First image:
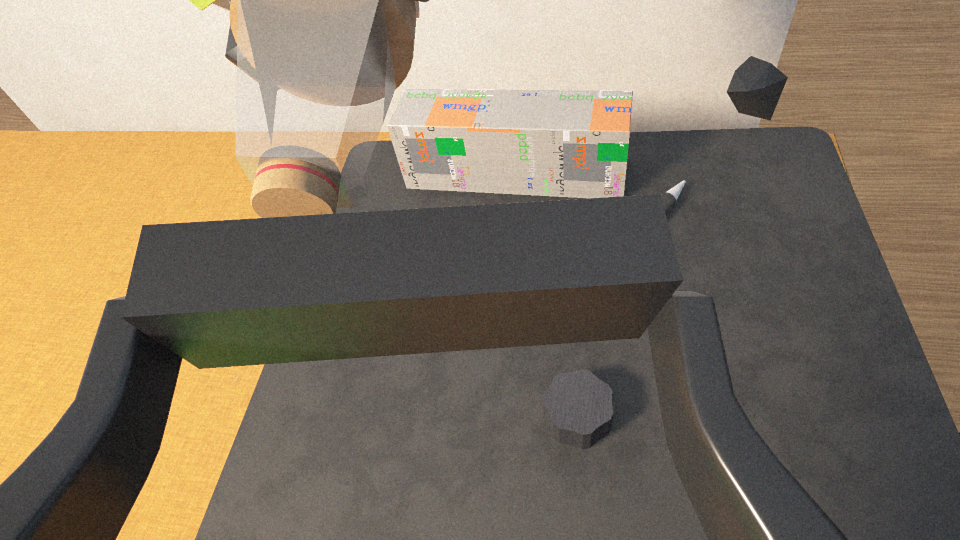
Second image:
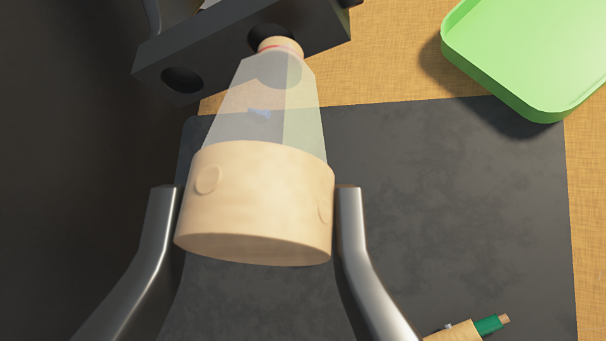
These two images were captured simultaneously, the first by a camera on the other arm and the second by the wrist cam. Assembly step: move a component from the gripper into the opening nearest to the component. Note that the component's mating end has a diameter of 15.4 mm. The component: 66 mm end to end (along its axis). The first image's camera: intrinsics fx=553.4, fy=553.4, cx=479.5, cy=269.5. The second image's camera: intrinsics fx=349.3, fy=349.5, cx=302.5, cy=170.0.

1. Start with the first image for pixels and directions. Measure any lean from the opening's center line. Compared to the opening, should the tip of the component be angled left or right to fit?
Right.

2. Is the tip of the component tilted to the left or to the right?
The tip is tilted to the left.

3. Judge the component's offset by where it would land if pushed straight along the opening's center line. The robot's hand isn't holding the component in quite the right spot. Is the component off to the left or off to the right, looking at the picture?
It's off to the left.

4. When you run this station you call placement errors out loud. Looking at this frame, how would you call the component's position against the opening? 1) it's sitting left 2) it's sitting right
1
